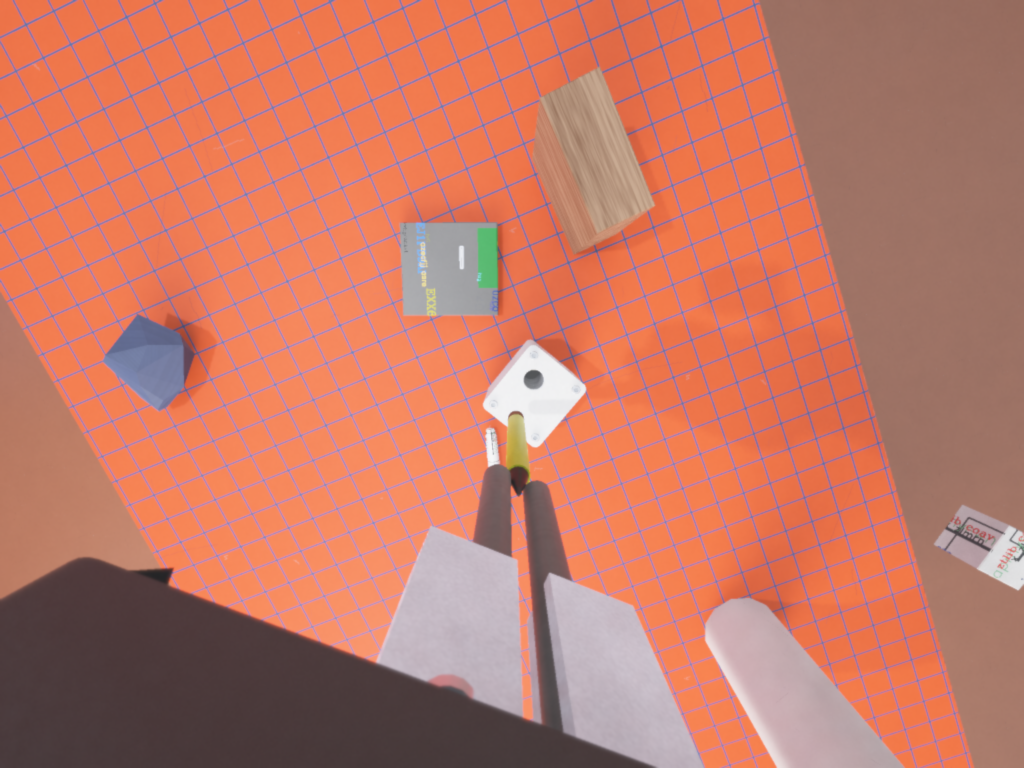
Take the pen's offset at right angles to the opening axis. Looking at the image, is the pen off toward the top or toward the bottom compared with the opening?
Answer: It's off toward the bottom of the image.

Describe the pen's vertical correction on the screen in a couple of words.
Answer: Move it up

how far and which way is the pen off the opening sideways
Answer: 11.1 mm left
